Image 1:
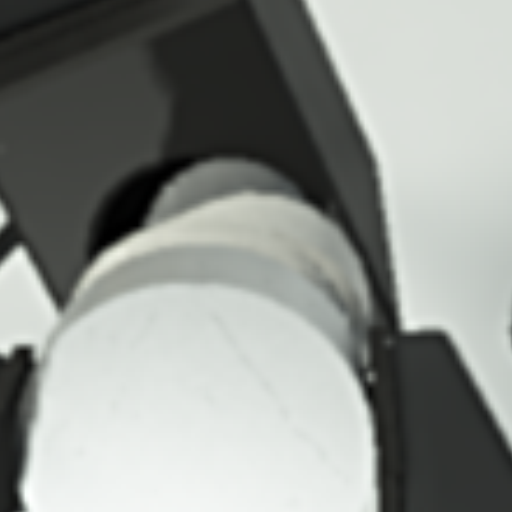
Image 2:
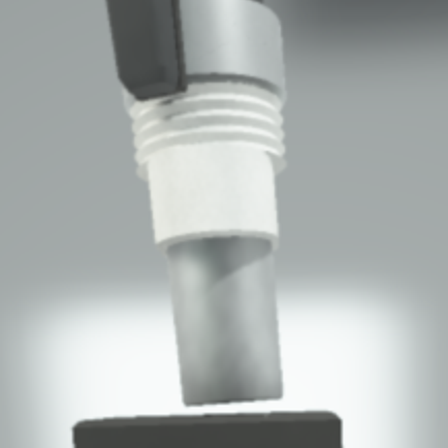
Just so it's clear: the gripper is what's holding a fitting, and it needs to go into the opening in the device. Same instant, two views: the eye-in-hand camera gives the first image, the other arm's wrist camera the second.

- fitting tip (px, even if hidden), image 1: [232, 242]
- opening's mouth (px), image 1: [187, 252]
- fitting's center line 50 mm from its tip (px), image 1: [200, 426]
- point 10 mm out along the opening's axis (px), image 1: [181, 286]
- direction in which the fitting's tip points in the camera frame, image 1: [-0.07, -0.33, 0.94]
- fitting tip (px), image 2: [233, 403]
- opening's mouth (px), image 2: [229, 413]
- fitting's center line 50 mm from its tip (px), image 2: [202, 71]
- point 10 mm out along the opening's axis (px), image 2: [226, 348]
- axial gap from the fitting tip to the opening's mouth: 1.6 mm
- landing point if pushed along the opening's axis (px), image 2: [234, 413]
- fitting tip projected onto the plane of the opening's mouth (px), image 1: [232, 237]
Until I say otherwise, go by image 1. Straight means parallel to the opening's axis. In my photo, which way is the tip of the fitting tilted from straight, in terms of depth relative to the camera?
Away from the camera
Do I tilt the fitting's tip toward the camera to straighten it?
Yes.
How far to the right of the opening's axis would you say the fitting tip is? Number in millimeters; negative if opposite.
4.2
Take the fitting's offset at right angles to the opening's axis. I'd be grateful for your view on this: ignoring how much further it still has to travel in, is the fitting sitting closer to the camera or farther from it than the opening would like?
closer
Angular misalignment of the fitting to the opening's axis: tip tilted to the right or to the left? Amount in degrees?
right, 1.2°
